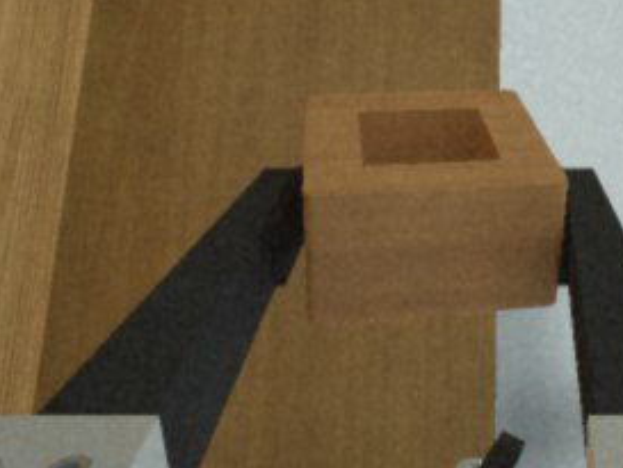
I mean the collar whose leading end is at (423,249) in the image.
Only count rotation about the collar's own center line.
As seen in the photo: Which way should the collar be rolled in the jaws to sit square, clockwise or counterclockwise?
Clockwise
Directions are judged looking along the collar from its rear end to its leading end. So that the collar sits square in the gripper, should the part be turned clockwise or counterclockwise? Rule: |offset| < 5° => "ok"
Clockwise
